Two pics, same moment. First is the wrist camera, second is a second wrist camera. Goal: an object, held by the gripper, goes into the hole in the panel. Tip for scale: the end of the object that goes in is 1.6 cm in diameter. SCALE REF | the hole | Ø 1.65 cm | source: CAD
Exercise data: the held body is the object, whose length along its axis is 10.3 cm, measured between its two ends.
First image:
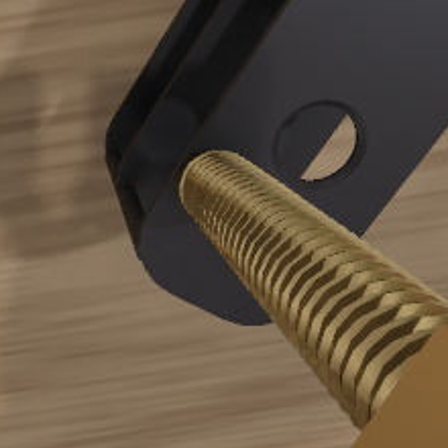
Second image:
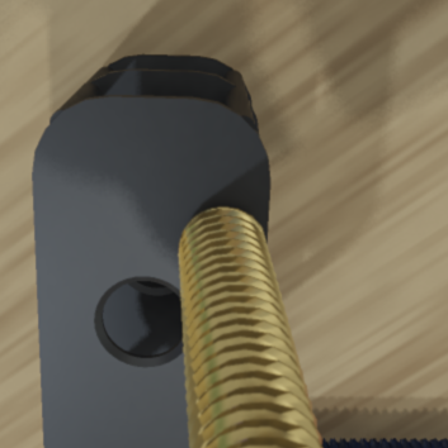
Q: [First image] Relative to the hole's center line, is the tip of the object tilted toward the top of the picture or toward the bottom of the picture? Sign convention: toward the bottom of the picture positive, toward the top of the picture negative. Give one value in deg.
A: 7.9

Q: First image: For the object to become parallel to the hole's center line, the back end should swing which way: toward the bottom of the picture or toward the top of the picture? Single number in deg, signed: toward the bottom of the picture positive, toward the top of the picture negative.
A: 7.9

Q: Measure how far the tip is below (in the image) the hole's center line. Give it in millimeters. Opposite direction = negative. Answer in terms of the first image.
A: 8.0

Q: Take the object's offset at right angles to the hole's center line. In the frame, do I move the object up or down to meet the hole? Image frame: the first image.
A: up

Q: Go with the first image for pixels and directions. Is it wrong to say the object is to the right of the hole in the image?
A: Yes

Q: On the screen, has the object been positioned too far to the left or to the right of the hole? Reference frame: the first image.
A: It has been positioned too far to the left.
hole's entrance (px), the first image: (319, 146)
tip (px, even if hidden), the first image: (216, 186)
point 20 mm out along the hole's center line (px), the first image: (365, 184)
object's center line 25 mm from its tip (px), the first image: (256, 224)
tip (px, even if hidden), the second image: (221, 244)
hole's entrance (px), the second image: (144, 322)
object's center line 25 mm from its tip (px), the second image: (234, 319)
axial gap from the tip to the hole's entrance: 1.1 mm
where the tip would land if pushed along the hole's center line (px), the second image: (221, 241)
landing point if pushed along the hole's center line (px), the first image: (215, 184)

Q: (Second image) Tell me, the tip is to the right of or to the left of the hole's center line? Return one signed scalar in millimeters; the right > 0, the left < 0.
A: 12.9

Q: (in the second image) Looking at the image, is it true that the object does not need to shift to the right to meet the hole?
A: Yes

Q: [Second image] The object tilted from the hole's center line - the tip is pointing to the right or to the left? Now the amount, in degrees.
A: left, 4.3°
